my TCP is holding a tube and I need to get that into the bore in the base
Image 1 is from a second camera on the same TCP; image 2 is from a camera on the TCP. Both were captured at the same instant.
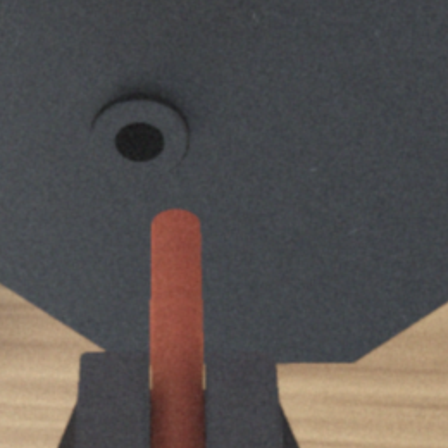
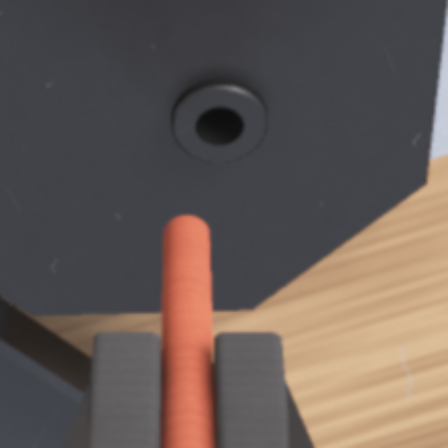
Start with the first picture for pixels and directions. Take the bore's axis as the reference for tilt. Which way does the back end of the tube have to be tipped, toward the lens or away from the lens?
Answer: Toward the lens

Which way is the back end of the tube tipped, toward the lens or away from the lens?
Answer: Away from the lens

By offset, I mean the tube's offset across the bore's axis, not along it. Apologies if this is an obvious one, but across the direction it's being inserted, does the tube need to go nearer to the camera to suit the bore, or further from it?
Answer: further

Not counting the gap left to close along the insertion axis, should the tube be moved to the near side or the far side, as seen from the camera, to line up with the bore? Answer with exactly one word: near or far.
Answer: far
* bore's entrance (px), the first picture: x=139, y=142
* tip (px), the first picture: x=175, y=225
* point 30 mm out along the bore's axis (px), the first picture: x=133, y=290
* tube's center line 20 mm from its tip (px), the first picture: x=177, y=351
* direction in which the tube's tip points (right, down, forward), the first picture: [0.06, -0.72, 0.69]
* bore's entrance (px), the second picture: x=219, y=126
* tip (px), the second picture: x=186, y=234
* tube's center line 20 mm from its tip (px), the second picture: x=186, y=330
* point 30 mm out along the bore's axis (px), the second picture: x=228, y=268
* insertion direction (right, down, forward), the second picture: [0.06, -0.64, 0.76]
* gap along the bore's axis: 20.7 mm
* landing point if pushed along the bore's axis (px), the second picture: x=183, y=140
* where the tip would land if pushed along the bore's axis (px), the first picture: x=176, y=128

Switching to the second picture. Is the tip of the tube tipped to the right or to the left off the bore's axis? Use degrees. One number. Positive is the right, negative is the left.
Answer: 0

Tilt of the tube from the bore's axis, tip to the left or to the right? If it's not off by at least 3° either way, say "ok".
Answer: ok

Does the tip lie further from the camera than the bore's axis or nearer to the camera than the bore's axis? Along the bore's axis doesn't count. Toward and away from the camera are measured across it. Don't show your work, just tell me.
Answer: further
